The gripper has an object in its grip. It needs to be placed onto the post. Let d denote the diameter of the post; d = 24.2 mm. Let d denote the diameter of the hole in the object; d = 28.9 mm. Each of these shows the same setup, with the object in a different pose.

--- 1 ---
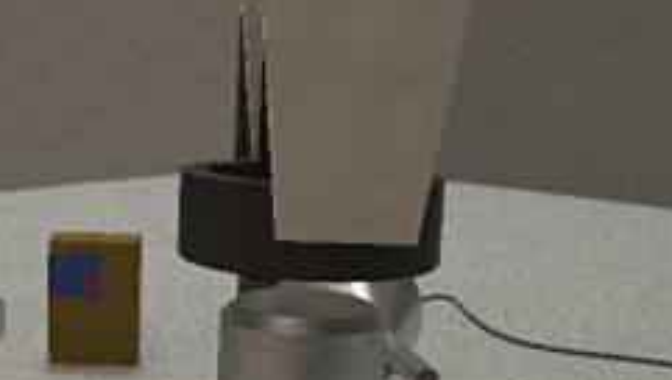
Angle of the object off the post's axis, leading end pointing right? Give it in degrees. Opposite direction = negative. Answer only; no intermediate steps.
0.0

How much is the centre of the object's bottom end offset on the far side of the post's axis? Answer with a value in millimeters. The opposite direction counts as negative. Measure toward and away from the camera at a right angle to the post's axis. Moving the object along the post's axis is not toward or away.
-3.1

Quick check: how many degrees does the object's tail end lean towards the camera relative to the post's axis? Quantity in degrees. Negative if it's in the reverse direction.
0.2

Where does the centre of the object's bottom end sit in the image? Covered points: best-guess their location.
[308, 256]

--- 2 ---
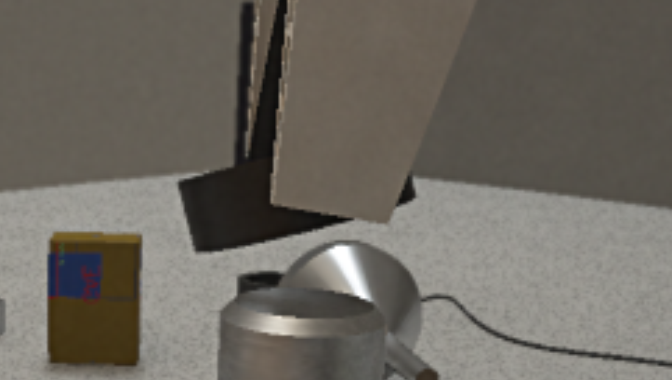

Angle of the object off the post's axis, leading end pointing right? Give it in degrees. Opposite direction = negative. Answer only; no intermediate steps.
16.8

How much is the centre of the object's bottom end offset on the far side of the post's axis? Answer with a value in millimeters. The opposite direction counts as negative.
19.3

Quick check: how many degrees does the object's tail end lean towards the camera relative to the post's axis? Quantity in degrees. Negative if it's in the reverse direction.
-4.3

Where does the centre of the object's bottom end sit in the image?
[305, 224]

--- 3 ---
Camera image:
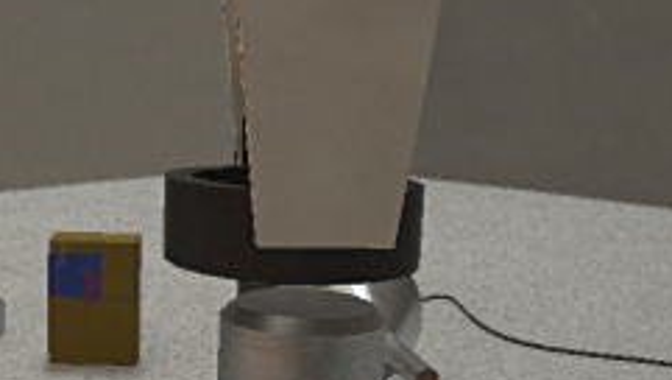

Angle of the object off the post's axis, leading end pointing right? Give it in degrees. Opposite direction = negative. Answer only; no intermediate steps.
0.1

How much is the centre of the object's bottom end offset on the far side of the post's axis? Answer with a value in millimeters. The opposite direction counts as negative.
-0.1

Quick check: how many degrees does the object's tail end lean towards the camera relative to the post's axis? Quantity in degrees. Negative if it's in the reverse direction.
0.0

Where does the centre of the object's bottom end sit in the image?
[291, 260]

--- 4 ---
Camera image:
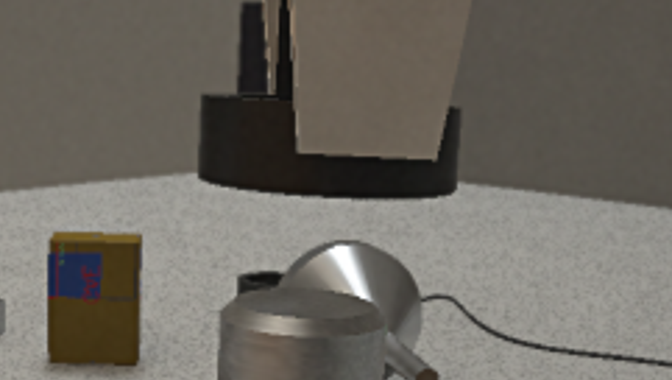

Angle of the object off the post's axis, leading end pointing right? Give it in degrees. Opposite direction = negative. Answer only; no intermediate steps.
-0.1

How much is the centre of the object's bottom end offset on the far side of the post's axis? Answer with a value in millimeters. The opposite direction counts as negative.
0.4

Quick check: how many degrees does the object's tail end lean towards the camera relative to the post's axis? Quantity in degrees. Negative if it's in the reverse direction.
0.0

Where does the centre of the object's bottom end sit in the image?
[326, 183]

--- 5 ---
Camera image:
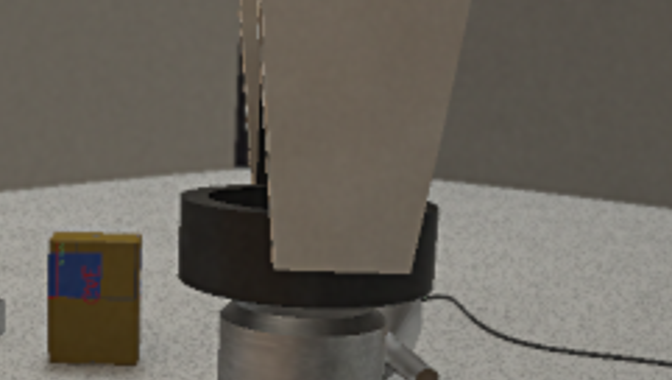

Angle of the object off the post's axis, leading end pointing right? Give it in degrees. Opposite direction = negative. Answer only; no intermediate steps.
0.0

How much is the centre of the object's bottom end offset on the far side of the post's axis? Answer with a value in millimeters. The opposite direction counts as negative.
0.0

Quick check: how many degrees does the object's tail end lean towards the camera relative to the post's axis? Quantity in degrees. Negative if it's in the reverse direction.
0.0

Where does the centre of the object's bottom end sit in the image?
[305, 280]

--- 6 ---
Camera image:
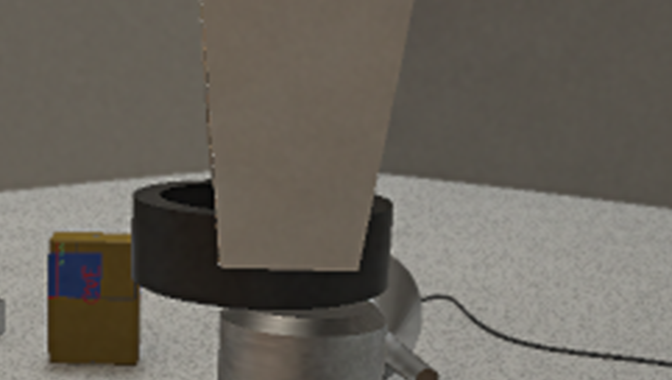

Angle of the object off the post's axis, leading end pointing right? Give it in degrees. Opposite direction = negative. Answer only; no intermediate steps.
0.1

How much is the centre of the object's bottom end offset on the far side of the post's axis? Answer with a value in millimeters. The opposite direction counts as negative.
-0.9

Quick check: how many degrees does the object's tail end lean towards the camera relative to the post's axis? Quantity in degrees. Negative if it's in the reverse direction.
1.6

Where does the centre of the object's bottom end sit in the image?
[259, 278]

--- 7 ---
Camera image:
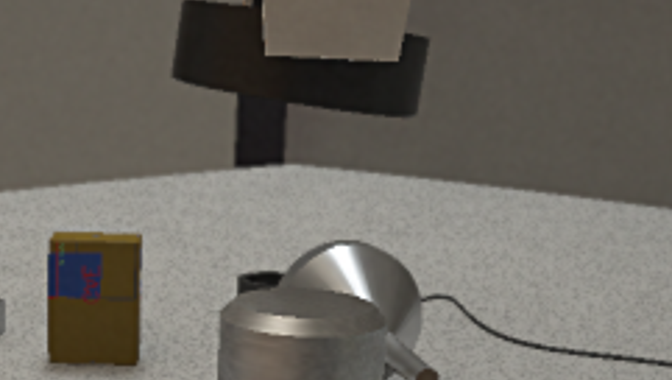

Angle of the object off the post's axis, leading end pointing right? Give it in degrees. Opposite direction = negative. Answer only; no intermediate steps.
-6.4

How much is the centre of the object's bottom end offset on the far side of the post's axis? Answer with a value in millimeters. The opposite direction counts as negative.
7.8

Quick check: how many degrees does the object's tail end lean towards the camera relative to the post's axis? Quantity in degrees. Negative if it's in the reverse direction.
1.8

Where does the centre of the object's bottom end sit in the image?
[293, 96]

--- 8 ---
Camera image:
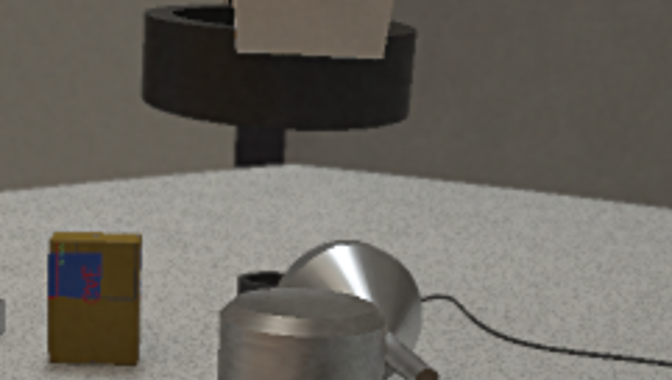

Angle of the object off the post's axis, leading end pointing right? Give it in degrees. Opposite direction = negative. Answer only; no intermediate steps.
-1.4

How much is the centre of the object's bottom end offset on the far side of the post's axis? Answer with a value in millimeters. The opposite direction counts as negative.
-3.6

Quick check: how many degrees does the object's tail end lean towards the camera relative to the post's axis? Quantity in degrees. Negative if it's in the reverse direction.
8.2

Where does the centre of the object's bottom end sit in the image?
[275, 103]
